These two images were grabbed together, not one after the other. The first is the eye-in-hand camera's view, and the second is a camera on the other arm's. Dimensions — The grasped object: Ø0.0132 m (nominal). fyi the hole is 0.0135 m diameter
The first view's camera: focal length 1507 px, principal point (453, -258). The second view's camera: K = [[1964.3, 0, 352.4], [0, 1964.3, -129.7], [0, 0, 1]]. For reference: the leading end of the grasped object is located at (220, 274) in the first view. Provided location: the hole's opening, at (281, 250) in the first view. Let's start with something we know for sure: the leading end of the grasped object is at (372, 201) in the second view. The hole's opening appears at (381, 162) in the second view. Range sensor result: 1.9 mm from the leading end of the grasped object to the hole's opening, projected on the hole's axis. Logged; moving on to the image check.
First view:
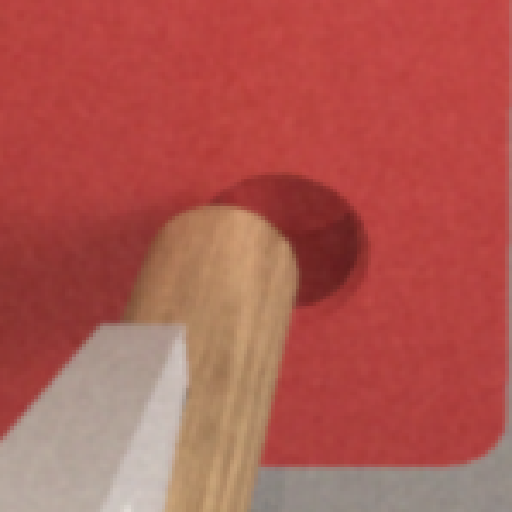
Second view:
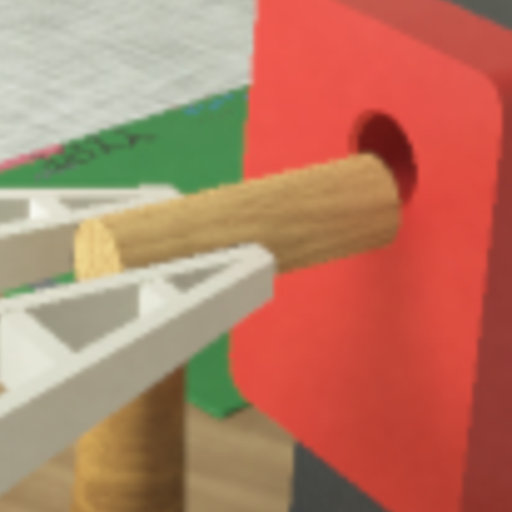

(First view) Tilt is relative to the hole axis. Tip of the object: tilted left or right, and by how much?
Right by 2°
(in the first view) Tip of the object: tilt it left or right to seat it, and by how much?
Left by 2°
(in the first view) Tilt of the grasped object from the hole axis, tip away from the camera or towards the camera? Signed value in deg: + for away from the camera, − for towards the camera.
3
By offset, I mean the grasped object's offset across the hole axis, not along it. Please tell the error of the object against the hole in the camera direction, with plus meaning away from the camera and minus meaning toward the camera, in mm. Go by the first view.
+2 mm
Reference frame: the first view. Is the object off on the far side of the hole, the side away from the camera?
Yes
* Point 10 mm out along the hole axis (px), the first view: (267, 326)
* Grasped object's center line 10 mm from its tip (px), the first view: (199, 347)
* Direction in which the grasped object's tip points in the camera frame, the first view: [0.02, -0.24, 0.97]
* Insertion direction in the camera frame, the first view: [0.00, -0.29, 0.96]
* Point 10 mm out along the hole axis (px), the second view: (325, 176)
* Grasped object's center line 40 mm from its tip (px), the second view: (121, 263)
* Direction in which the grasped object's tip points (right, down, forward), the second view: [0.81, -0.11, 0.57]
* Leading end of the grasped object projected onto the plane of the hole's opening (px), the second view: (382, 198)
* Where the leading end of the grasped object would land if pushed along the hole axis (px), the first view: (224, 260)
